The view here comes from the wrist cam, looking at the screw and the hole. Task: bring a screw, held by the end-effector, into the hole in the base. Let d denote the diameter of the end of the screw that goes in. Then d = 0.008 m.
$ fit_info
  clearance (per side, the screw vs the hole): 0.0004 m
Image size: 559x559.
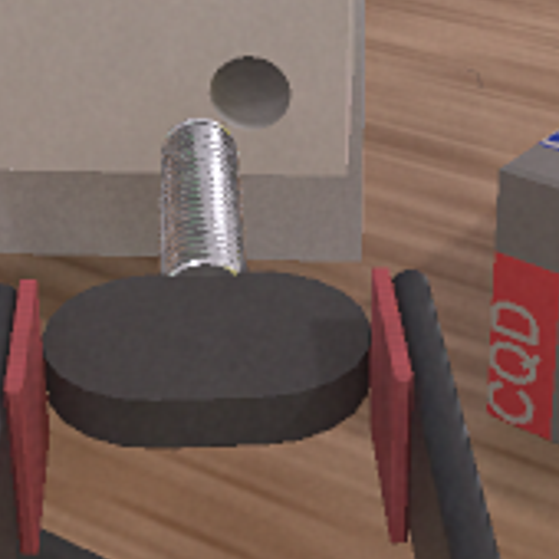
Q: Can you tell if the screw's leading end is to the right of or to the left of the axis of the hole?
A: Left

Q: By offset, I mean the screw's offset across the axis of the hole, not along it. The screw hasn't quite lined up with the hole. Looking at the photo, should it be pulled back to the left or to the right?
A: It should be pulled back to the right.

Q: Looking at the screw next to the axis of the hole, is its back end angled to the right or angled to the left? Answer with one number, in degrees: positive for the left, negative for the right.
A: -7

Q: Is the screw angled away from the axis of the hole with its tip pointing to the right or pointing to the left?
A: Left

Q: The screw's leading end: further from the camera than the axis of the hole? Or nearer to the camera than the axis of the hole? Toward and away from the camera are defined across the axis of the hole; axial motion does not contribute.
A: Further

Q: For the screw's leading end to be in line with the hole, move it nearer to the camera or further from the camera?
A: Nearer

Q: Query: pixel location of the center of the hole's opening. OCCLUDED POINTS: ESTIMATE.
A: (249, 93)

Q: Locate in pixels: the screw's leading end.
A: (199, 150)

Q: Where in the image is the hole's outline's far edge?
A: (242, 129)

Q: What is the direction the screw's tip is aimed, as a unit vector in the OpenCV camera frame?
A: [0.01, -0.45, 0.89]

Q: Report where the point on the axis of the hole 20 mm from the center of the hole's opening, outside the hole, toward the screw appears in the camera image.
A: (234, 178)

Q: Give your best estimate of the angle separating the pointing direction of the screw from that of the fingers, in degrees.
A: 0

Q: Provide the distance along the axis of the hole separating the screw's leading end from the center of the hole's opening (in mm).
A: 14

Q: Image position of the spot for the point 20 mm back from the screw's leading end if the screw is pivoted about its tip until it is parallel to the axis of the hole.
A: (177, 248)

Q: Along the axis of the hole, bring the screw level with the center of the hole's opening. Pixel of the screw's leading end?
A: (212, 93)

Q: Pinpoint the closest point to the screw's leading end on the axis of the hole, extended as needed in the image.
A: (239, 150)

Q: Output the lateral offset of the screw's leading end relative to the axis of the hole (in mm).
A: 4
